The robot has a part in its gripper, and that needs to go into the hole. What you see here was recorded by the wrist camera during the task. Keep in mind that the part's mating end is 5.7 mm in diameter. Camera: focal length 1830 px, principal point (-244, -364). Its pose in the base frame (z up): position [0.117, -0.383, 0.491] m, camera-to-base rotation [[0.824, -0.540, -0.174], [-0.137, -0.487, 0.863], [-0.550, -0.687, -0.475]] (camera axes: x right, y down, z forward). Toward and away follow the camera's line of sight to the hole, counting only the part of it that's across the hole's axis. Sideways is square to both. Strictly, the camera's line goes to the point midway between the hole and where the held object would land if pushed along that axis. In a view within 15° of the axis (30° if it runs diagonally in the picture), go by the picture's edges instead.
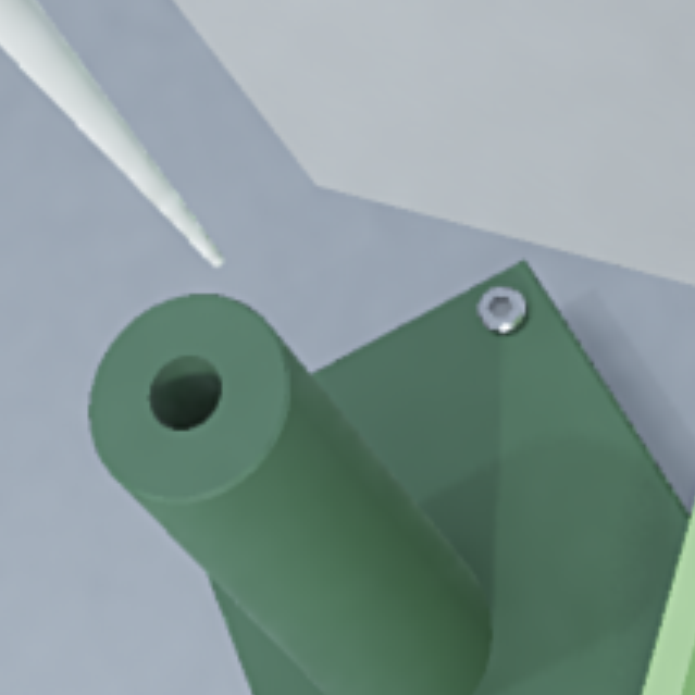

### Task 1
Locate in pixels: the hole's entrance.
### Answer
(185, 392)
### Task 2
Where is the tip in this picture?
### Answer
(217, 260)
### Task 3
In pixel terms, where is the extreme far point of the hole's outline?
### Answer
(163, 365)
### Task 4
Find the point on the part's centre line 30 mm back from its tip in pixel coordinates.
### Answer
(48, 59)
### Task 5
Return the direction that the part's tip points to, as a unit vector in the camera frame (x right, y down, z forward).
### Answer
[0.57, 0.69, 0.44]
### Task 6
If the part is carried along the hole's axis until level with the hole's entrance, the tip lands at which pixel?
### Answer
(310, 373)
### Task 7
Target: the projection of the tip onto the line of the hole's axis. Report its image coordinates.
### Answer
(88, 284)
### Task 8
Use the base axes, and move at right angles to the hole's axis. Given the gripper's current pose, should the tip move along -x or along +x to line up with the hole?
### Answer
-x
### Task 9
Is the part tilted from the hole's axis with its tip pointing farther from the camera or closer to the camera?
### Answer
Closer
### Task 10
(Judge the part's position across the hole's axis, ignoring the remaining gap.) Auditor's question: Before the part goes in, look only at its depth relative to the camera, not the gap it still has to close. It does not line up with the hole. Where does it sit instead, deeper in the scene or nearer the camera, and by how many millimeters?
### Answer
Nearer the camera, 7 mm
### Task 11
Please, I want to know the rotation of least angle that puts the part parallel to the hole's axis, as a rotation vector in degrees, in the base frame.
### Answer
[2, 1, 0]
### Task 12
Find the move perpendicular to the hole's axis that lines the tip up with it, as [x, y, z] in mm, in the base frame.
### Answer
[-11.9, 4.4, 0.0]
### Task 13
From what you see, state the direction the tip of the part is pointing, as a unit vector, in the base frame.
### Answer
[0.02, -0.04, -1.00]
